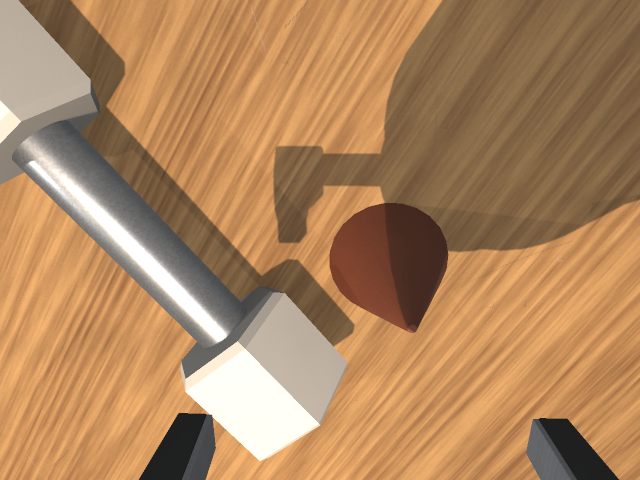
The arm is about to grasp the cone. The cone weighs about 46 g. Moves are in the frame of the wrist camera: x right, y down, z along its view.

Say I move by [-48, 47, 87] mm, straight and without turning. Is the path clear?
Yes
